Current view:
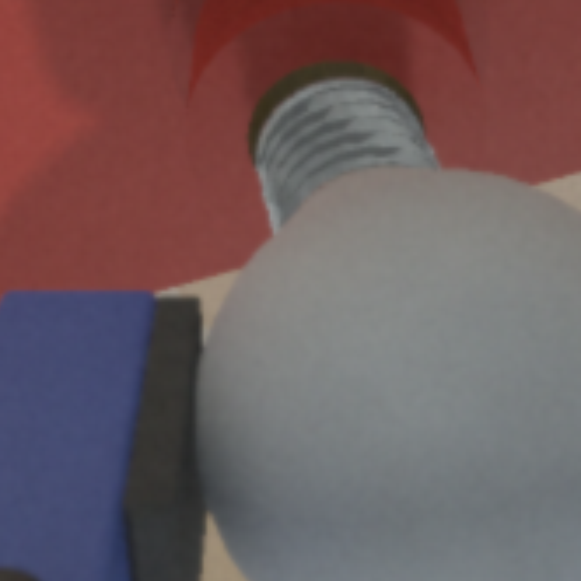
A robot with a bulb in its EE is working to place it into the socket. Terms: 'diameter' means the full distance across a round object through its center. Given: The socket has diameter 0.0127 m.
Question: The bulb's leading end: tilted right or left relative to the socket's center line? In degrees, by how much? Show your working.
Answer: Leading end at (336, 146)
30 mm back along its center line: (455, 452)
If it were straight, that would be at (360, 460)
The difference has a component of 96.1 px right
At about 19.44 px/mm, that's 96.1 / 19.44 = 4.9 mm
Its tail end leans asin(4.9 / 30) = 9° that way, so its leading end points left
So: left, 9 degrees
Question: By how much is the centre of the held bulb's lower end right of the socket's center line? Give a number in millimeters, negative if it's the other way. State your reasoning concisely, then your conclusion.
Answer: Leading end at (336, 146), socket at (336, 138)
Gap along the axis ≈ 1.0 mm
Pushed straight in, it lands at (335, 138)
Its miss has a component of 0.5 px left
Scale that way ≈ 13.99 px/mm
Offset = 0.5 / 13.99 = 0.0 mm
So: 0.0
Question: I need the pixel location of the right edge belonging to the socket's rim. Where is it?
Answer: (425, 131)
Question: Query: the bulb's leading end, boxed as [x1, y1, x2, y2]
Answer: [256, 75, 414, 213]
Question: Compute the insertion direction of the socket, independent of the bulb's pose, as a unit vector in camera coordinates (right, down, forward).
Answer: [-0.02, -0.53, 0.84]
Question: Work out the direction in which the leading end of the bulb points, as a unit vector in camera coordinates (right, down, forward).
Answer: [-0.19, -0.52, 0.83]
